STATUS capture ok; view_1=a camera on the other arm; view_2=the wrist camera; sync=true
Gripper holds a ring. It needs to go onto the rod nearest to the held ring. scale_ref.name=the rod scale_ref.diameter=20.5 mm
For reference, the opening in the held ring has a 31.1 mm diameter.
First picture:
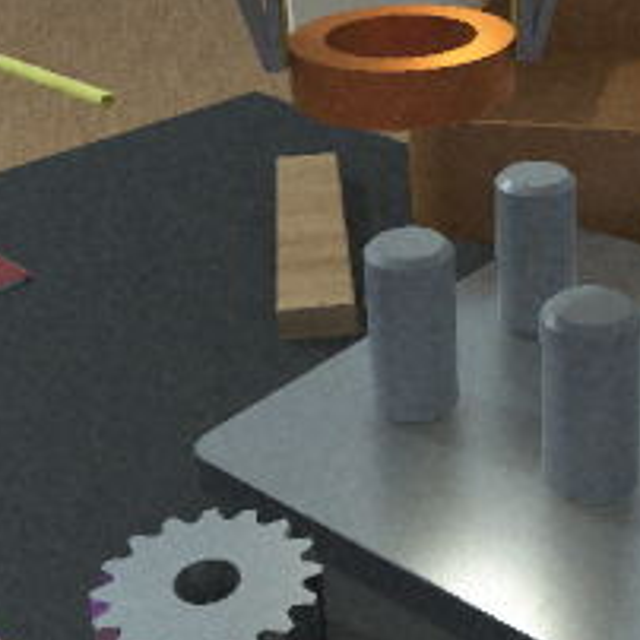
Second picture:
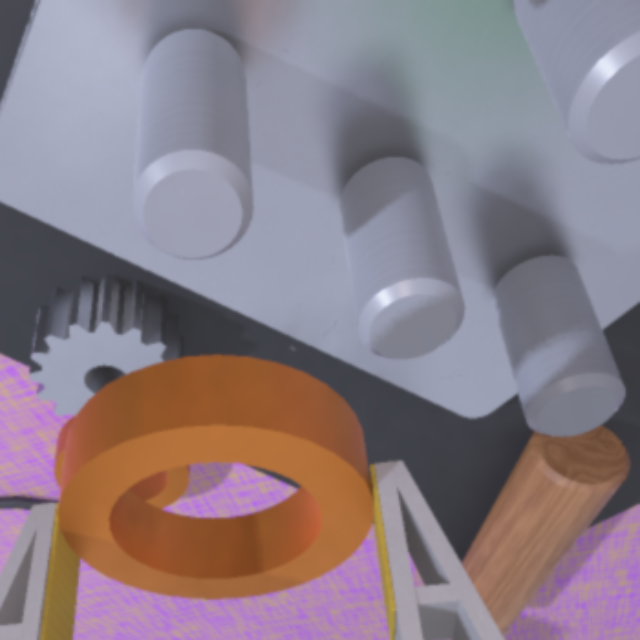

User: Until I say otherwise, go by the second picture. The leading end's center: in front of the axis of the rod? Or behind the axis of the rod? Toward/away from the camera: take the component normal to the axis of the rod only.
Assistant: Behind
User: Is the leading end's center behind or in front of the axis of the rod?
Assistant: Behind
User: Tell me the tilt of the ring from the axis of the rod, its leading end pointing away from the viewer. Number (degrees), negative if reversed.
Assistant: 0
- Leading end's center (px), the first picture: (403, 91)
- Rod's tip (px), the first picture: (408, 242)
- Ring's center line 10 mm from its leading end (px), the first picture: (401, 44)
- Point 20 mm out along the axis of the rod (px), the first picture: (404, 160)
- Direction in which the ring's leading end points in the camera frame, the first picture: [0.03, 0.95, 0.32]
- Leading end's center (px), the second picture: (214, 462)
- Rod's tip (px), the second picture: (192, 216)
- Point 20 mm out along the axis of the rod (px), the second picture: (192, 297)
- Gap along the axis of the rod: 4.10 cm
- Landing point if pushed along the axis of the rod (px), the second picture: (212, 284)
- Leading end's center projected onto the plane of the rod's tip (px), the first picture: (411, 271)
